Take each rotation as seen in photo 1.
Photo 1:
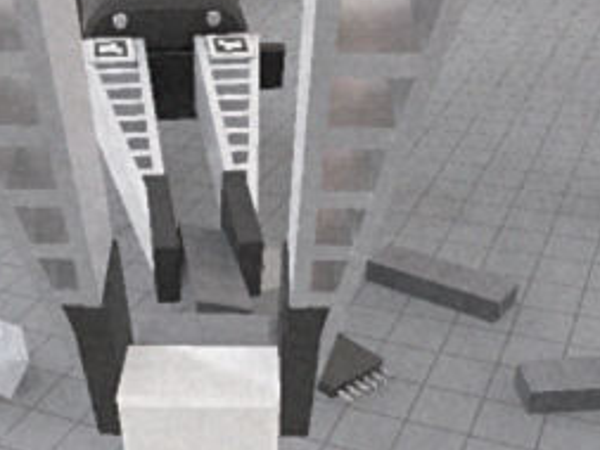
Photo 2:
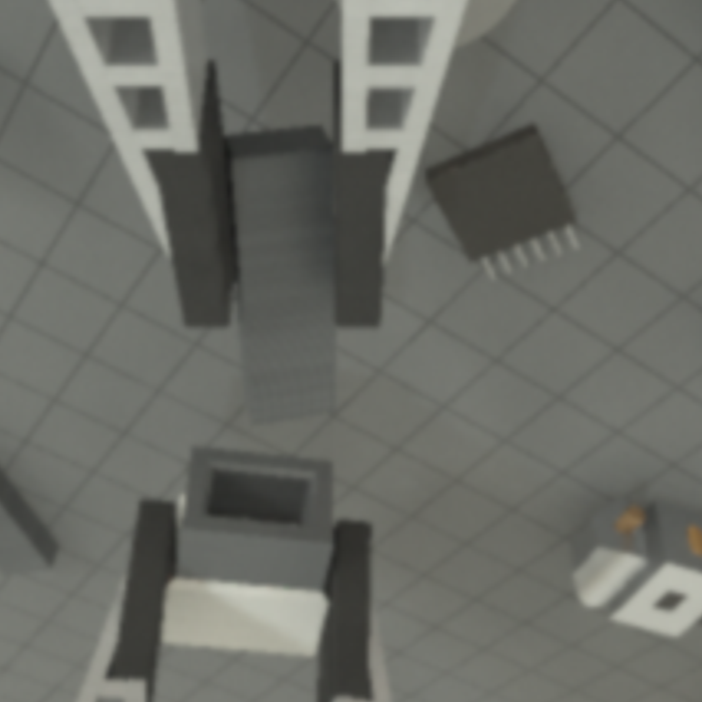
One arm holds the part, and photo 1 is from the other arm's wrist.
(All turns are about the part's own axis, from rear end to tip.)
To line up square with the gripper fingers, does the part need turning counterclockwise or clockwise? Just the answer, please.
counterclockwise
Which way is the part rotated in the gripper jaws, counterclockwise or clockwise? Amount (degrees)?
clockwise, 14°
